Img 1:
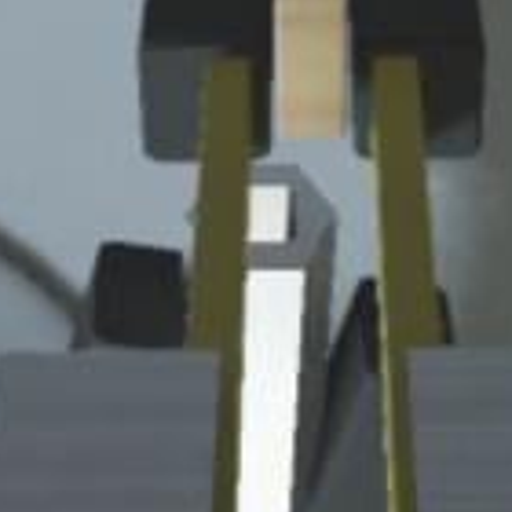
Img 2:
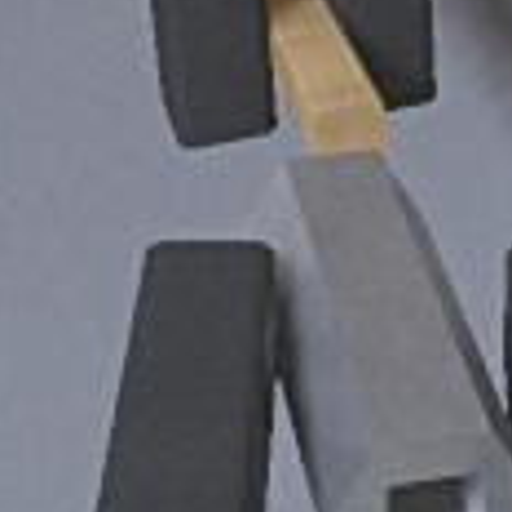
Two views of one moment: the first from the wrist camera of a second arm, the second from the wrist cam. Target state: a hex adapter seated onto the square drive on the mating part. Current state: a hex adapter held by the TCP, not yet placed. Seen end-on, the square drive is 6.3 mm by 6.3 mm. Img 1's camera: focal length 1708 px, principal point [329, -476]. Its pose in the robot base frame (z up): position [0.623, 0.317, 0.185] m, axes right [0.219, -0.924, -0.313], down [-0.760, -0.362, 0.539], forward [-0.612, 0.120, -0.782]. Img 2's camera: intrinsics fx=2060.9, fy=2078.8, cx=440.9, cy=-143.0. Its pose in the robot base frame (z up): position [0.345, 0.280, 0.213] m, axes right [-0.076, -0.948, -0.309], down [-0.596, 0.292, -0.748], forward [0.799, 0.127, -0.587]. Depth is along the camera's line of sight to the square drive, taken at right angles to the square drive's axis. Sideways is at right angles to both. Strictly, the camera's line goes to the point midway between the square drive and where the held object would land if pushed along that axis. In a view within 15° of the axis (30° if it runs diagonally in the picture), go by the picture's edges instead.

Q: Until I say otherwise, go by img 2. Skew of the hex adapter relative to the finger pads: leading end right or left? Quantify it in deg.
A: 12° left
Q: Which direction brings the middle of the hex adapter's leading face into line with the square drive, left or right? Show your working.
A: Leading end at [330, 222], square drive at [351, 138]
Gap along the axis ≈ 12.9 mm
Pushed straight on, it lands at [295, 147]
Its miss has a component of 53.7 px left
Scale that way ≈ 11.23 px/mm
Offset = 53.7 / 11.23 = 4.8 mm
=> right
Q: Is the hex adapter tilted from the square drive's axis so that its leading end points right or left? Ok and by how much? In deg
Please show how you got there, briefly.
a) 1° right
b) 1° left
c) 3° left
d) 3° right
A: Leading end at [330, 222]
30 mm back along its center line: [410, 449]
If it were straight, that would be at [431, 442]
The difference has a component of 22.3 px left
At about 14.27 px/mm, that's 22.3 / 14.27 = 1.6 mm
Its tail end leans asin(1.6 / 30) = 3° that way, so its leading end points right
=> d
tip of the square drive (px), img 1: [312, 111]
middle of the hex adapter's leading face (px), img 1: [261, 213]
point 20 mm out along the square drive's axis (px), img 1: [313, 263]
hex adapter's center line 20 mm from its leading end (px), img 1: [254, 354]
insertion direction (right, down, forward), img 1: [0.00, -0.91, -0.42]
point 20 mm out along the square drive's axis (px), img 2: [412, 257]
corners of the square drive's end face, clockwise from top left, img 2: [314, 114], [383, 100], [387, 162], [319, 175]
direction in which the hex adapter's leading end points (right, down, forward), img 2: [-0.24, -0.37, 0.90]
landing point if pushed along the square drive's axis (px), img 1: [258, 114]
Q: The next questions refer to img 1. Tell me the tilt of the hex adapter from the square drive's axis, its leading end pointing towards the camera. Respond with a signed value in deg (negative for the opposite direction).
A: 0
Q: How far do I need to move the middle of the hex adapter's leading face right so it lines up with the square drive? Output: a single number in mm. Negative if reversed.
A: 5.1
